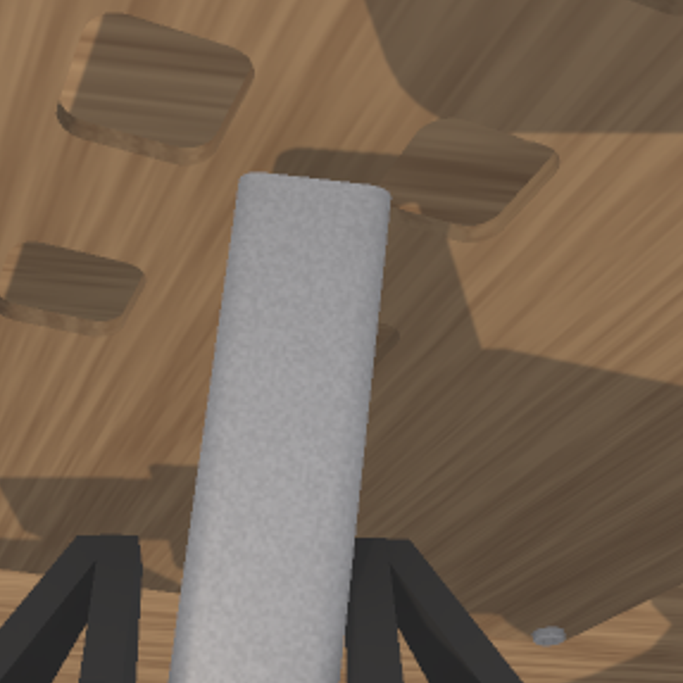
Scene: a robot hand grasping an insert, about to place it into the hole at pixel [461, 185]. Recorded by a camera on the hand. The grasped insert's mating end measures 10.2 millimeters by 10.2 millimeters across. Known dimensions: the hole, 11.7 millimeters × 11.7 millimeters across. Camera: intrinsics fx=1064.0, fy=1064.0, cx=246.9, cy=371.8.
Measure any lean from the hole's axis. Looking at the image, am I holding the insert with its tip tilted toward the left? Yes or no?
No
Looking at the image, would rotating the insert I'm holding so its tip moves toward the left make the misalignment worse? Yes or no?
No
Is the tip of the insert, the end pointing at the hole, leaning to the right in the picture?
Yes
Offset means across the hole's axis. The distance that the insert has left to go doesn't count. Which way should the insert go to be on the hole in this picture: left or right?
right
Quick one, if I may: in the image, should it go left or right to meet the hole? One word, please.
right
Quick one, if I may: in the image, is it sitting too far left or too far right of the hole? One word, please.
left
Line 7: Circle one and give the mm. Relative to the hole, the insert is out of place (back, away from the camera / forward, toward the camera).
Forward, toward the camera, 5.1 mm
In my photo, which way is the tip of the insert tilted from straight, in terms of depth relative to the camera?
Toward the camera
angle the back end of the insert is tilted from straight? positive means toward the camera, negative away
-17°
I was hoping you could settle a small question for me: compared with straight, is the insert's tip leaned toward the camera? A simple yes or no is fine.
Yes
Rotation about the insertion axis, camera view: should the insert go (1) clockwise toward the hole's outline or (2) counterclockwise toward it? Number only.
1
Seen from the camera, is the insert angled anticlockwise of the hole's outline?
Yes
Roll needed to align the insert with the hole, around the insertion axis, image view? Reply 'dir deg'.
cw 21
